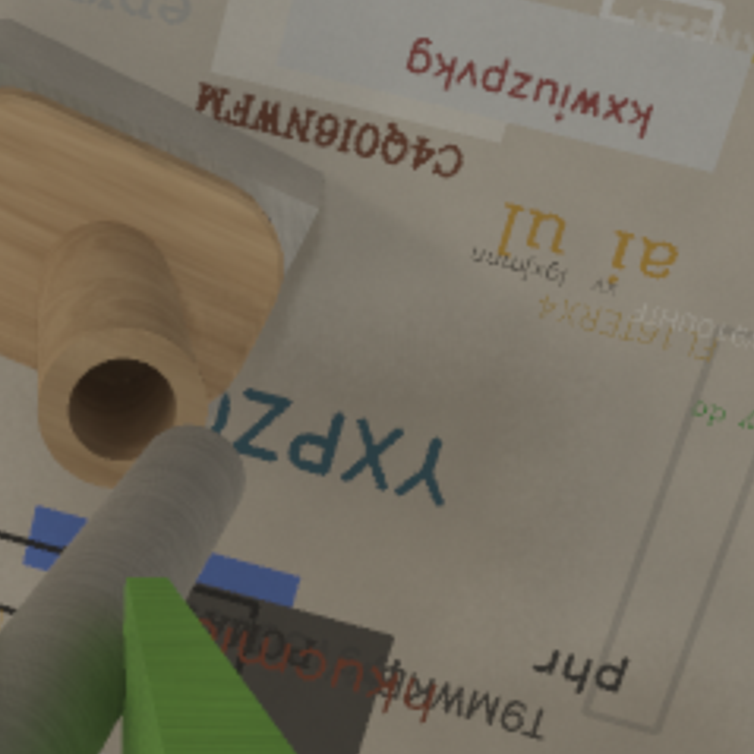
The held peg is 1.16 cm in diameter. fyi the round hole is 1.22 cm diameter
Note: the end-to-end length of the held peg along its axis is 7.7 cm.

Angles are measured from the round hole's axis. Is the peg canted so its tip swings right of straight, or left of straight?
Right
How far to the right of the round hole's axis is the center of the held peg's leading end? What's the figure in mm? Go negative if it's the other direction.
6
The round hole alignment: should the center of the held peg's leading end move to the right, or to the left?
left
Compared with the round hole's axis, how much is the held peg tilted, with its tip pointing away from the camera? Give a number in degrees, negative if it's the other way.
6
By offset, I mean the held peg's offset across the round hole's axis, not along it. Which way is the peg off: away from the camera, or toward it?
away
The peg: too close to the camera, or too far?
Too far
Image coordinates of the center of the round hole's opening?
[122, 410]
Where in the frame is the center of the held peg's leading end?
[192, 476]
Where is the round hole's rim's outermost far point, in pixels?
[132, 459]
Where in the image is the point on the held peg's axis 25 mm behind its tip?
[135, 561]
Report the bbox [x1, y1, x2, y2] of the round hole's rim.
[68, 358, 176, 460]
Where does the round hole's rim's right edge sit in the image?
[176, 399]
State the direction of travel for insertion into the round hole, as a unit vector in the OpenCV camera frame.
[-0.04, -0.34, 0.94]
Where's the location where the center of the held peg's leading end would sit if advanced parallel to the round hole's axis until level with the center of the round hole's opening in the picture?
[185, 449]
